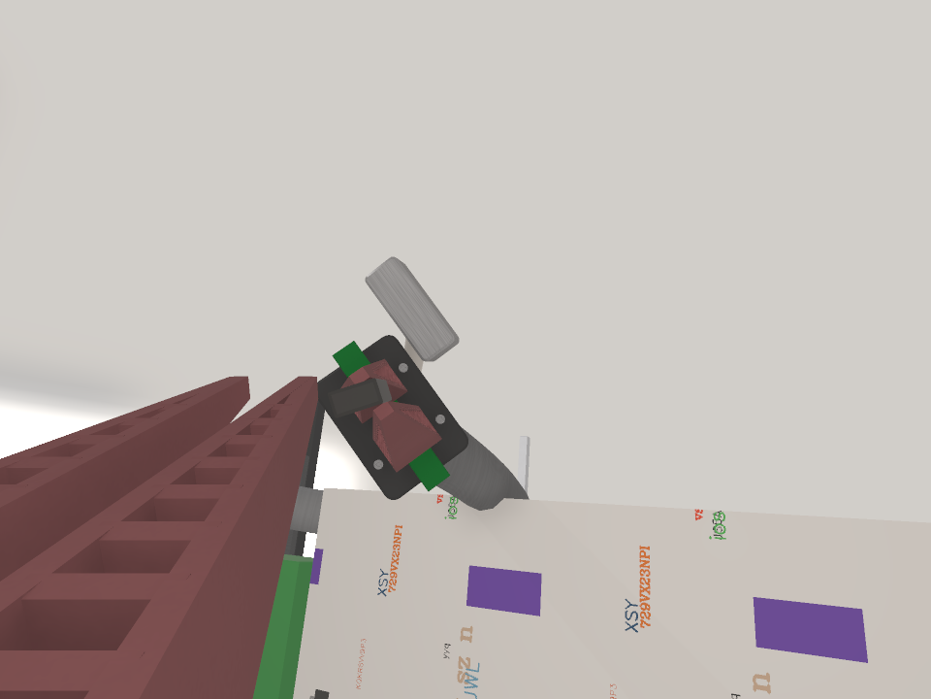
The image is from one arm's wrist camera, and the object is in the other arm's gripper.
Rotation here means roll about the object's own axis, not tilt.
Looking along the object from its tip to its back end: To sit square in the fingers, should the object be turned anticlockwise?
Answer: Yes
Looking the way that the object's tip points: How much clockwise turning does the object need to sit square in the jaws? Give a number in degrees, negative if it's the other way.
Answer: +17.9
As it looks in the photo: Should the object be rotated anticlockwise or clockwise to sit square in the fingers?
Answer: Anticlockwise
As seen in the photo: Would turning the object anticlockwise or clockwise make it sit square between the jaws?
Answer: Anticlockwise
